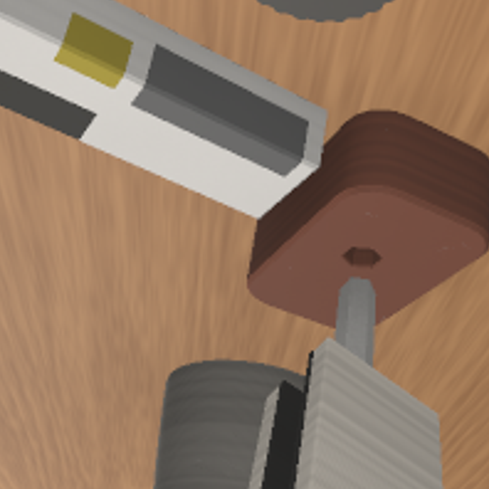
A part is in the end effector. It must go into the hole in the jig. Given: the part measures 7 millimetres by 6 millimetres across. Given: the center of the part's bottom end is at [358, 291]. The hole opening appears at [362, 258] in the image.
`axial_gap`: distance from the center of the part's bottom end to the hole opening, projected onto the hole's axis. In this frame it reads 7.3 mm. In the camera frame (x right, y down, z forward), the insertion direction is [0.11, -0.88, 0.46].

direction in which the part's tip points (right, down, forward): [0.05, -0.53, 0.84]
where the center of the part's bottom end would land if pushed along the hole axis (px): [361, 258]

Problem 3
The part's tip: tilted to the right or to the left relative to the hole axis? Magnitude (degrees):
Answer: left, 1 deg

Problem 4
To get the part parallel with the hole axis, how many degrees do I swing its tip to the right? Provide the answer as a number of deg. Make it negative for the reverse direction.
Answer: +1

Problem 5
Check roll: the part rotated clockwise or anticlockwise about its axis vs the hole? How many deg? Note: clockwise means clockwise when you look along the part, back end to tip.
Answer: Unclear from this view: somewhere between 31 deg clockwise and 1 deg anticlockwise. I'd look again from closer, or from another side.

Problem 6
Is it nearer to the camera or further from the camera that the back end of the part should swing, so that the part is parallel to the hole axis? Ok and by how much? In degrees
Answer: further, 31 deg
